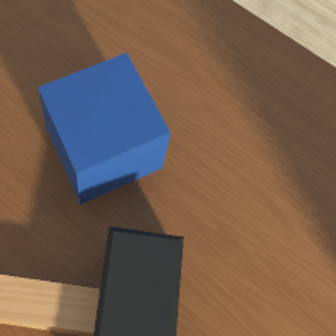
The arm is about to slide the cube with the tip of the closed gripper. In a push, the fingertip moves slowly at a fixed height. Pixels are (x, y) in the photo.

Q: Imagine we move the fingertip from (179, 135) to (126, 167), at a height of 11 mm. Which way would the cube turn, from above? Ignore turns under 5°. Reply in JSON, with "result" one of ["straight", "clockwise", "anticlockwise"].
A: {"result": "clockwise"}
